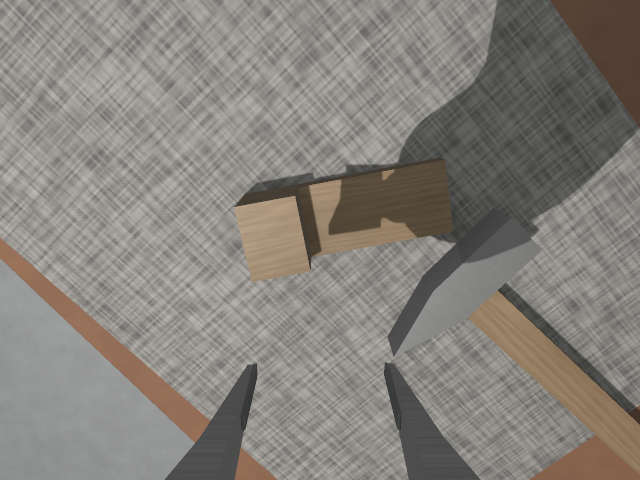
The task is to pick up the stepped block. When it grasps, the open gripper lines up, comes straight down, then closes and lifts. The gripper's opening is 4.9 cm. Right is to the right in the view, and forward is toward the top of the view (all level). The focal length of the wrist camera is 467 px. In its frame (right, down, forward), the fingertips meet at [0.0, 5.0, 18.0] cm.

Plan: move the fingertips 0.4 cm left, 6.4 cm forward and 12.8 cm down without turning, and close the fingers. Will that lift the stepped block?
No.

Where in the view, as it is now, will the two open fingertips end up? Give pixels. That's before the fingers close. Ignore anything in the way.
[273, 164] and [353, 163]
